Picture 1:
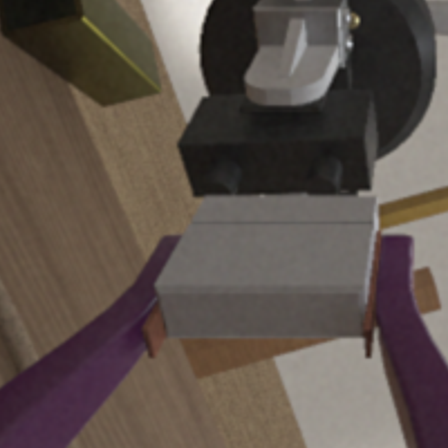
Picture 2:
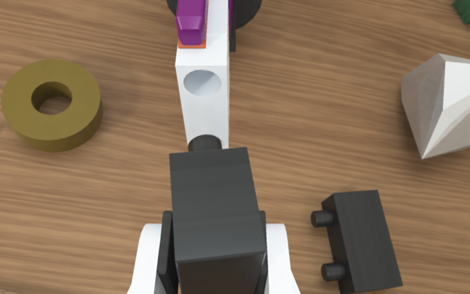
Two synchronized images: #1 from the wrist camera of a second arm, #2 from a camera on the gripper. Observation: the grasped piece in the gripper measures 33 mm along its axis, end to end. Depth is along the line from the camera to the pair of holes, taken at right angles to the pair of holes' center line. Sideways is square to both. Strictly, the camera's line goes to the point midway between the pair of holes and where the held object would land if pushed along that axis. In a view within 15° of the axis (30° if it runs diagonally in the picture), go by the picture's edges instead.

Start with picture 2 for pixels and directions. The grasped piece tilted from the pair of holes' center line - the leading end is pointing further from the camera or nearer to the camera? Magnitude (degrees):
Further, 1°

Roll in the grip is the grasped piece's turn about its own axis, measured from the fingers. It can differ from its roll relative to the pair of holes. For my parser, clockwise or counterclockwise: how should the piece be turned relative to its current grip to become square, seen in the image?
counterclockwise

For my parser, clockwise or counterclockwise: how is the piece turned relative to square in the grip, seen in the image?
clockwise

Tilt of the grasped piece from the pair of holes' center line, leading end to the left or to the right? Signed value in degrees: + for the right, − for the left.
-8

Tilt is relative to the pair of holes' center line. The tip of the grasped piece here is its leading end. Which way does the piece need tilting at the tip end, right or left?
Right

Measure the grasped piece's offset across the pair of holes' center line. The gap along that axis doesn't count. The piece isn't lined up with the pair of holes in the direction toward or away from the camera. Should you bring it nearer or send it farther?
Nearer

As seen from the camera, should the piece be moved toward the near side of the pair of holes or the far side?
near

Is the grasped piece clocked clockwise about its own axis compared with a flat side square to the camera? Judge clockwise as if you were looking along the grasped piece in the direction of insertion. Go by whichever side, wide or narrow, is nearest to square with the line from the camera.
Yes

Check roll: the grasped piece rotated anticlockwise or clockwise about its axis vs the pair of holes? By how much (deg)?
Clockwise, 3°
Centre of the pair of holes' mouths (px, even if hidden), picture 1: [293, 219]
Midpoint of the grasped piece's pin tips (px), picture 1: [268, 192]
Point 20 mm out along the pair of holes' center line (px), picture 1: [308, 175]
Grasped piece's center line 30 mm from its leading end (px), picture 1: [290, 123]
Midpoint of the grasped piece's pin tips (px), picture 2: [205, 171]
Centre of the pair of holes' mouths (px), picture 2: [205, 116]
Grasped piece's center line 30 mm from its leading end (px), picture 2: [218, 283]
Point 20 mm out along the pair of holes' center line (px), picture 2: [202, 181]
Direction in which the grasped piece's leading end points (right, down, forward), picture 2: [-0.14, -0.80, 0.58]
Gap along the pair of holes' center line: 12.2 mm
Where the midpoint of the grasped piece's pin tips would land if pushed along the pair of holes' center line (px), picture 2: [206, 134]
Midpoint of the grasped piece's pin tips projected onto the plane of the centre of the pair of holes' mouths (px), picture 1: [257, 219]

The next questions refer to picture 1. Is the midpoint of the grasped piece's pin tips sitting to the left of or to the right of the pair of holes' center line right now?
Left

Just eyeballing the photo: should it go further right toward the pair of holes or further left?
It should go further right.
